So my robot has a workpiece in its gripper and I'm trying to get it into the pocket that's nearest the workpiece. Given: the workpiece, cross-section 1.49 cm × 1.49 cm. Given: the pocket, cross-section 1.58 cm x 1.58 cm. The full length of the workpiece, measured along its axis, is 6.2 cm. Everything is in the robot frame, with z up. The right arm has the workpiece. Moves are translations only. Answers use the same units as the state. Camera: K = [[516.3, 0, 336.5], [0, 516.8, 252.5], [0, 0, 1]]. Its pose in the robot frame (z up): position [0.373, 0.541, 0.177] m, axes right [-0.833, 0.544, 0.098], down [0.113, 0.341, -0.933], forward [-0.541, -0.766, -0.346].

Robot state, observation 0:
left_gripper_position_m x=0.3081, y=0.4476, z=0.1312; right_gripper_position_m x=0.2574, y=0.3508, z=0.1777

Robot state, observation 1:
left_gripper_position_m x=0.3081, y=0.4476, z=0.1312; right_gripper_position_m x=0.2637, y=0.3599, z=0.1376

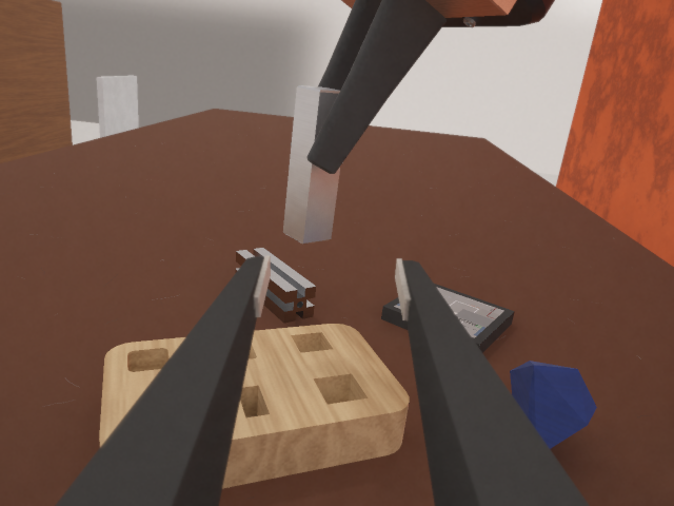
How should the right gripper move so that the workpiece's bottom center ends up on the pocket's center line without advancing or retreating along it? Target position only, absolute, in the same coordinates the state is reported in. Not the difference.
x=0.2591, y=0.3645, z=0.1376

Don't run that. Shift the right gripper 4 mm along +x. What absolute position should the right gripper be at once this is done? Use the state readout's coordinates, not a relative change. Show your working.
Now at x=0.2637, y=0.3599, z=0.1376
Move by x=0.0040, y=0.0000, z=0.0000
x: 0.2637 + 0.0040 = 0.2677
y: 0.3599 + 0.0000 = 0.3599
z: 0.1376 + 0.0000 = 0.1376
=> x=0.2677, y=0.3599, z=0.1376
